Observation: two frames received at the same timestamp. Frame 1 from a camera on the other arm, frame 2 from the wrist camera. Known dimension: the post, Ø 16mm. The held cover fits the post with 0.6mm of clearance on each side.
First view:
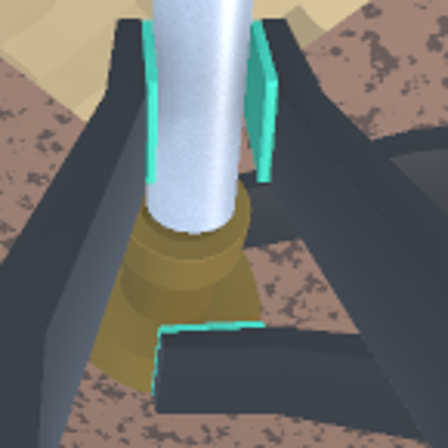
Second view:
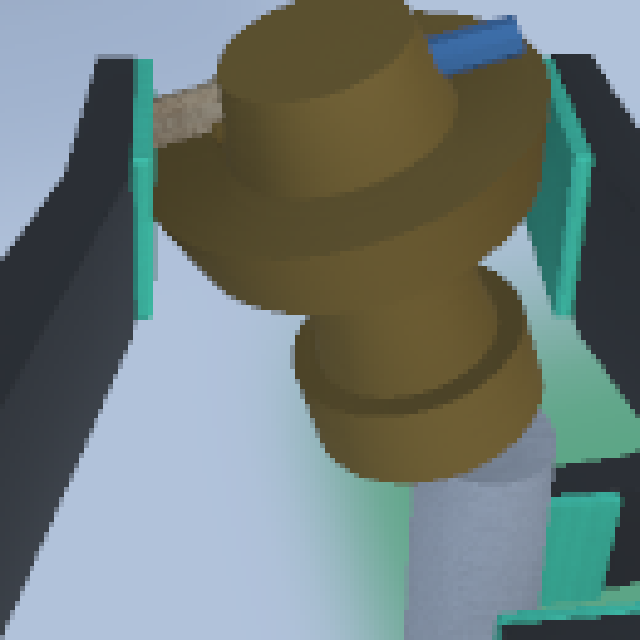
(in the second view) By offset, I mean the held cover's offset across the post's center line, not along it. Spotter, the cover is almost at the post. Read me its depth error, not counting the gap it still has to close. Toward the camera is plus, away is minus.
+2 mm
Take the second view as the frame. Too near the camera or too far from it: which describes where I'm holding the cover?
Too near the camera.
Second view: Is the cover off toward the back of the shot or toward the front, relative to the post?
Toward the front
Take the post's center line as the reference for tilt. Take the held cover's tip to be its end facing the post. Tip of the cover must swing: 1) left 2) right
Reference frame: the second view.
1
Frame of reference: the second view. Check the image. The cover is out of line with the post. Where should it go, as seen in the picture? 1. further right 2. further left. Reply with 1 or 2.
1
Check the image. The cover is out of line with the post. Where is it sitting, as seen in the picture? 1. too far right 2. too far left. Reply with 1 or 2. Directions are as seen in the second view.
2
